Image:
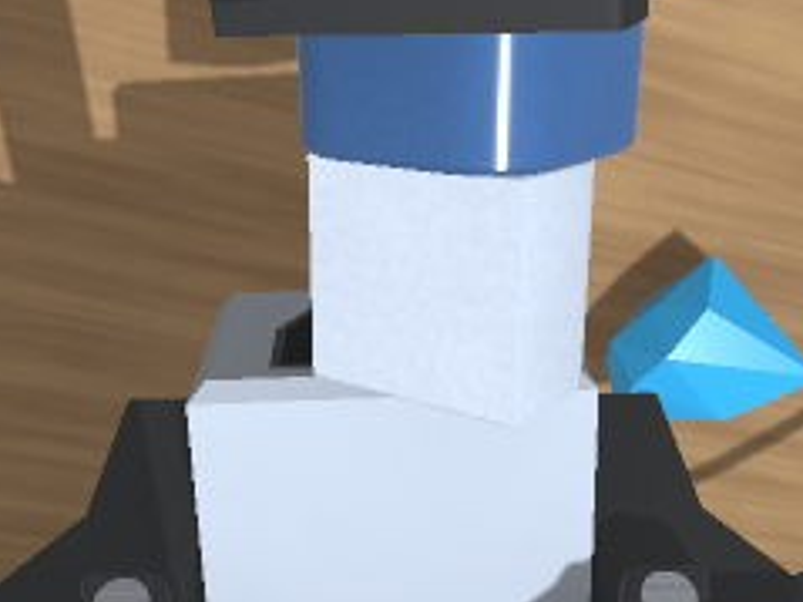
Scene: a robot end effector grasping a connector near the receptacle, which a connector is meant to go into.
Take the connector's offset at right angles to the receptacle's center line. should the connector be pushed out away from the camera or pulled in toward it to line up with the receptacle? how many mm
pushed out away from the camera, 15.8 mm
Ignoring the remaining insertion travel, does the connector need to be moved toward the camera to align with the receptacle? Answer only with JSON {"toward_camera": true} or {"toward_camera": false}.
{"toward_camera": false}
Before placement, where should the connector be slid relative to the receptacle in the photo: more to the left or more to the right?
It should be slid more to the left.
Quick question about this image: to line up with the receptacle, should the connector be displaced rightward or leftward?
It should be displaced leftward.
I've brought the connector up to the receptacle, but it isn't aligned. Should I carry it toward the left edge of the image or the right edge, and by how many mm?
The left edge, 6.5 mm
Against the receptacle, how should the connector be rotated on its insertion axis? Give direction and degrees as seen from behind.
Anticlockwise 39°
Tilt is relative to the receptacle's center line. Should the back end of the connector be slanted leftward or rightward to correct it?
It should be slanted leftward.
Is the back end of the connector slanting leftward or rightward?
It slants rightward.
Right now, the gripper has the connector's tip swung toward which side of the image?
Left
